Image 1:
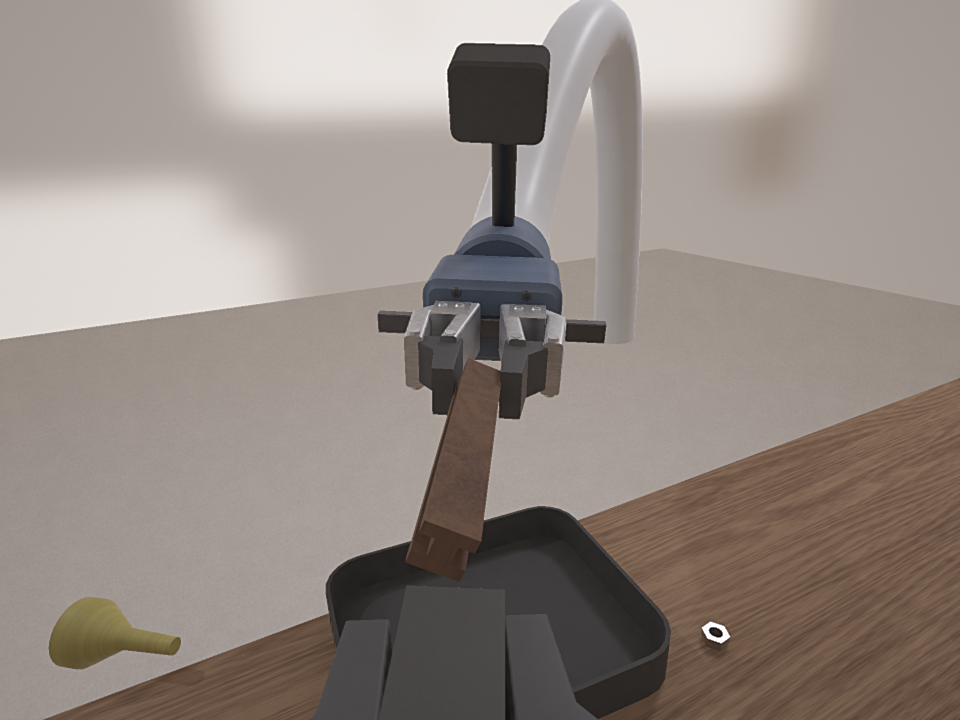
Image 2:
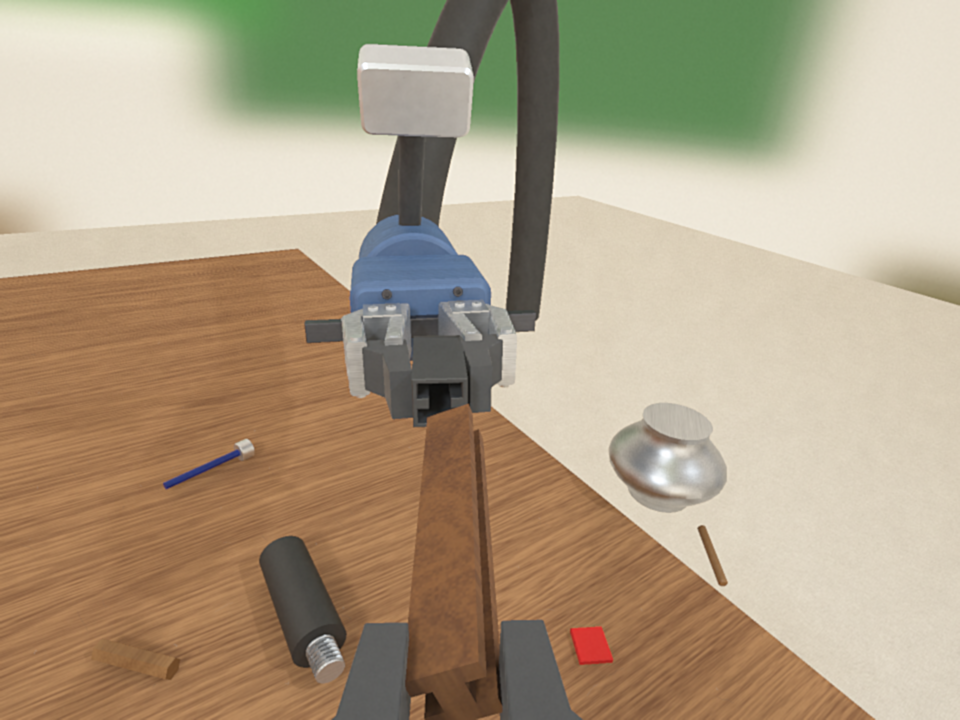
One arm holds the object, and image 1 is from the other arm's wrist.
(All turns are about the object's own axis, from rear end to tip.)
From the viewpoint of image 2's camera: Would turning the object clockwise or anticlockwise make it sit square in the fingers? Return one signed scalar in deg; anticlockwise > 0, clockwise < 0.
-21
